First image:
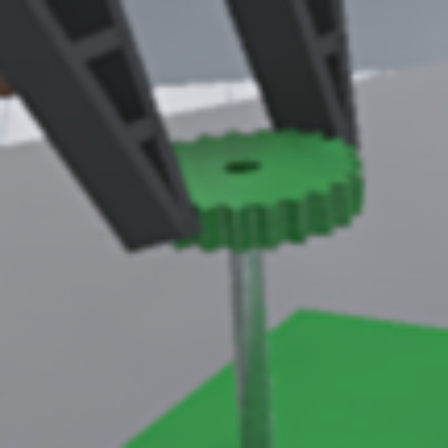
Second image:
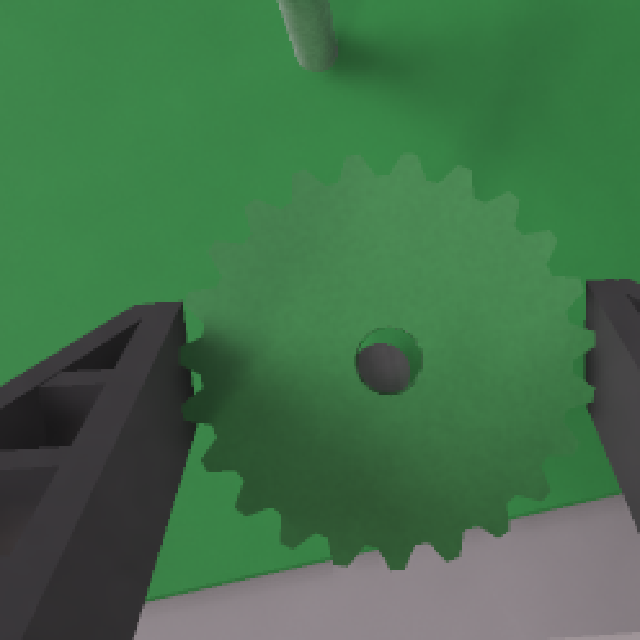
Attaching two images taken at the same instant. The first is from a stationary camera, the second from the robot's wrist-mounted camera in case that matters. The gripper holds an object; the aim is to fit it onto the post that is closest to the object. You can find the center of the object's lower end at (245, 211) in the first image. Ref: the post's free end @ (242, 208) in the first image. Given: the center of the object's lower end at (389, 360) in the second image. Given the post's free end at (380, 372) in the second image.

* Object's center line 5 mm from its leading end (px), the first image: (243, 183)
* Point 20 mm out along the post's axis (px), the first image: (235, 99)
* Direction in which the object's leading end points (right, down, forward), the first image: [0.08, 0.90, 0.43]
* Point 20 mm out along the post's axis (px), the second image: (379, 378)
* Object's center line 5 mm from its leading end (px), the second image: (389, 360)
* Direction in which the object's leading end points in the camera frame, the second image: [-0.08, 0.01, 1.00]
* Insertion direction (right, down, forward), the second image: [-0.08, 0.01, 1.00]
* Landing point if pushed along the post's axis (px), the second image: (389, 360)
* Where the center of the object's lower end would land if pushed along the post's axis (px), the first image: (245, 211)
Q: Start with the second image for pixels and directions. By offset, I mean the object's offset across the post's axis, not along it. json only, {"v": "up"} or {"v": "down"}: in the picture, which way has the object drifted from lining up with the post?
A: {"v": "up"}
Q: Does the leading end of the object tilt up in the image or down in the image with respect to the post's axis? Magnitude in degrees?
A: 0°
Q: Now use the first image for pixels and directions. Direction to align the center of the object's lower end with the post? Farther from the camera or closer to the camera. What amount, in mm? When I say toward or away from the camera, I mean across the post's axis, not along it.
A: Farther, 1.6 mm
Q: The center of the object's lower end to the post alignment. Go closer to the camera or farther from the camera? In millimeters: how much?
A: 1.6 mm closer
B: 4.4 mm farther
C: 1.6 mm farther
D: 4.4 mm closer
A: C
